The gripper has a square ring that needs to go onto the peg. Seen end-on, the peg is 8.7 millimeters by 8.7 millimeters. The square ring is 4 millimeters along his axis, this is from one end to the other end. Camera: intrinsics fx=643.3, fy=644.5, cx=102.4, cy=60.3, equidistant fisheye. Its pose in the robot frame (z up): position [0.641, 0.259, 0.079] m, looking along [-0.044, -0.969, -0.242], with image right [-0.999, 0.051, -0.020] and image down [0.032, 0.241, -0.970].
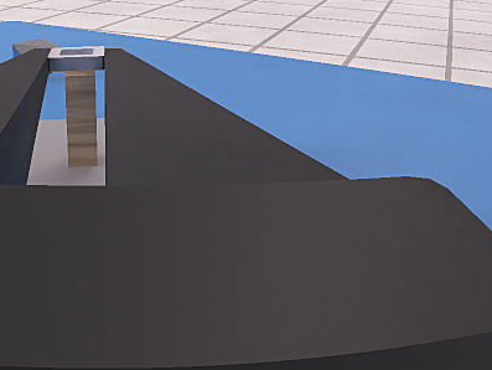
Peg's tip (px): [79, 71]
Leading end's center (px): [77, 65]
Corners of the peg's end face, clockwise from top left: [65, 68], [94, 67], [95, 75], [64, 76]
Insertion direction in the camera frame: [0.02, 0.97, 0.24]
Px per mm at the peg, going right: 3.4
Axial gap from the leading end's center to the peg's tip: 0.23 cm
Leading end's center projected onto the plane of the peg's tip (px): [77, 73]
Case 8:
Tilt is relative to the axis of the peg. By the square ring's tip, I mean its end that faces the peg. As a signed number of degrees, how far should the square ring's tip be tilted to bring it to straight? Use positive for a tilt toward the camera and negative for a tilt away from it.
-3°
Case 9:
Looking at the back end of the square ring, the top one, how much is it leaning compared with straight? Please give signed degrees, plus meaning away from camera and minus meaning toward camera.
+3°
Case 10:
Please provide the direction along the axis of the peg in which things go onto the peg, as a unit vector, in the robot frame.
[0.00, 0.00, -1.00]
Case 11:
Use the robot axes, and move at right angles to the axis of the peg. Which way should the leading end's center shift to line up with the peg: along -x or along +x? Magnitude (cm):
0.06 cm -x
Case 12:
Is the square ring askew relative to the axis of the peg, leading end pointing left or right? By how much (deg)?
1° right
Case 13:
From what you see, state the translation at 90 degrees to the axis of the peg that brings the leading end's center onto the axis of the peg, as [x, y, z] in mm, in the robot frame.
[-0.6, -2.1, 0.0]
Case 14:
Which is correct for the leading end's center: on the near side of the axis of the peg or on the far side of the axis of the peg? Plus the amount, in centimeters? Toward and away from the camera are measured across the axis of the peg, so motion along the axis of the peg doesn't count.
0.21 cm to the near side
